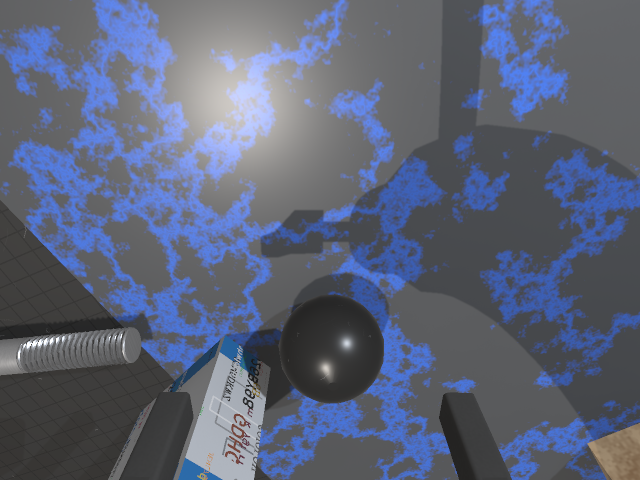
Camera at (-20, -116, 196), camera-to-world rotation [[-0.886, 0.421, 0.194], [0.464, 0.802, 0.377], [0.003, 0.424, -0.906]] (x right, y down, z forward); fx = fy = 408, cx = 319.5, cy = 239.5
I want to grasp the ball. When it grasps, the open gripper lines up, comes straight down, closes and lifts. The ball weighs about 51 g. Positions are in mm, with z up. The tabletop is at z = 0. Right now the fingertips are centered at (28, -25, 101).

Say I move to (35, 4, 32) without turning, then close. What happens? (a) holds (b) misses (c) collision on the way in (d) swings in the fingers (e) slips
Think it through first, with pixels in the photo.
Open fingertips: (252, 338) and (410, 339)
Their height above the table: 32 mm
Way in: clear.
The fingers overlap it by 22 mm from their tips.
Width at the pads: 51 mm
Once gripped, the pads press on it about 15° from head-on.
Weight: about 51 g
Center of mass: (331, 347), 9 mm horizontally from the middle of where it's gripped
The pads can hold that.
Answer: a
